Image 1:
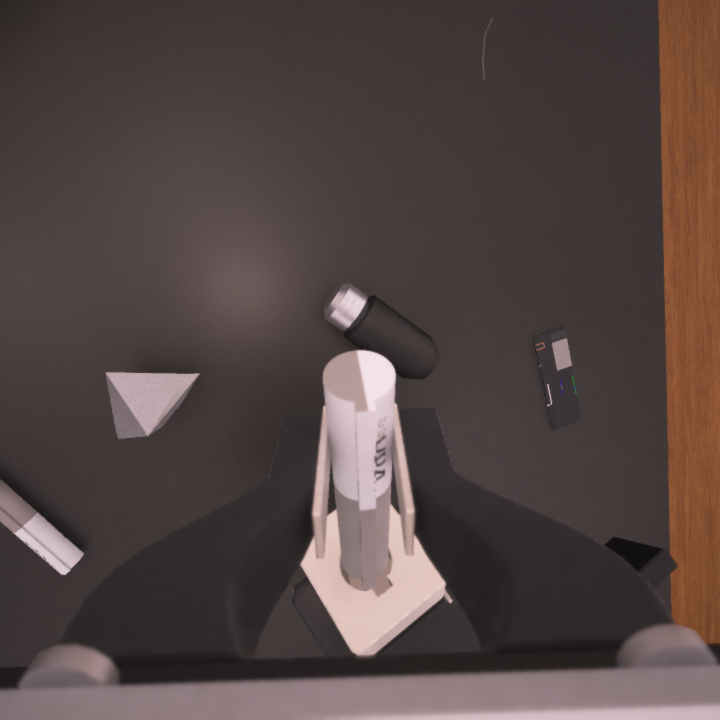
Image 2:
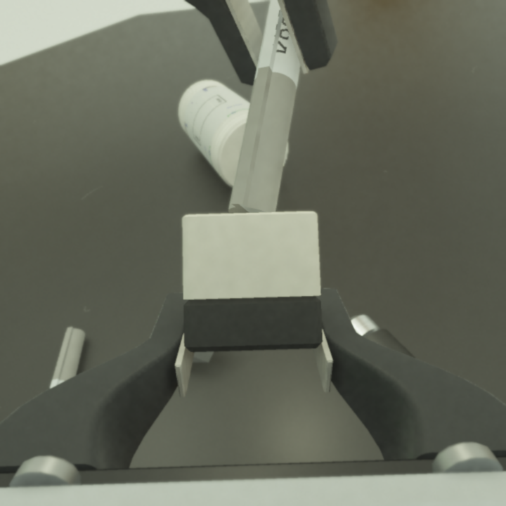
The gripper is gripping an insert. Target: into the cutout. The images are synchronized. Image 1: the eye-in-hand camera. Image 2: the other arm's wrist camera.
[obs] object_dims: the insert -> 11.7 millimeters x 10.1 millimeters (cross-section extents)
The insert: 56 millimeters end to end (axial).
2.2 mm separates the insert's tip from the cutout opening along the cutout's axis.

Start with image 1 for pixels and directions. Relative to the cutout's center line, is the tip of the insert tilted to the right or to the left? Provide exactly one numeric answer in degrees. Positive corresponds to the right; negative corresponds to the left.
-6
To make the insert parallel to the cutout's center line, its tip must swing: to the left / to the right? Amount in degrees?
6 deg right
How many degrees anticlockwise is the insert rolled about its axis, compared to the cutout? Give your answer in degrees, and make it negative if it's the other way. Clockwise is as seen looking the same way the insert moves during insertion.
-26
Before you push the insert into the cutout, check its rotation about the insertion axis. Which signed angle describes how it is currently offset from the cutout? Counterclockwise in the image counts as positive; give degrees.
-26°
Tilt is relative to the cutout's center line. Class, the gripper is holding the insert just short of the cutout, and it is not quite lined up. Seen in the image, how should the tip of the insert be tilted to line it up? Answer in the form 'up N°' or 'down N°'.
up 12°
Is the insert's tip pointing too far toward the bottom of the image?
Yes
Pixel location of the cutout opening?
(365, 561)
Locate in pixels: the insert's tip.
(364, 557)
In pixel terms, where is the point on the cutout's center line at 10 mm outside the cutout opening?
(359, 549)
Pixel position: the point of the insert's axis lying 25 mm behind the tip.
(362, 495)
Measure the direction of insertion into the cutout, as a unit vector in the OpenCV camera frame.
[0.13, 0.56, 0.82]
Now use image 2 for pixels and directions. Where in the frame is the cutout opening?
(250, 225)
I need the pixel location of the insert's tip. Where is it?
(251, 215)
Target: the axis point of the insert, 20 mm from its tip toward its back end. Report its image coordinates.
(266, 132)
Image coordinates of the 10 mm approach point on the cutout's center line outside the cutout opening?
(248, 179)
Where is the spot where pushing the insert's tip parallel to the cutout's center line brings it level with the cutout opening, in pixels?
(251, 225)
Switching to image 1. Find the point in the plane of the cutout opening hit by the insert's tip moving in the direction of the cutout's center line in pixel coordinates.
(366, 559)
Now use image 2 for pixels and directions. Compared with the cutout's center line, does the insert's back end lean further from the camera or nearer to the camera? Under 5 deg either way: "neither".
Further
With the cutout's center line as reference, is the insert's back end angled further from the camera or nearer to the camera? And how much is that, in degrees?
7 deg further
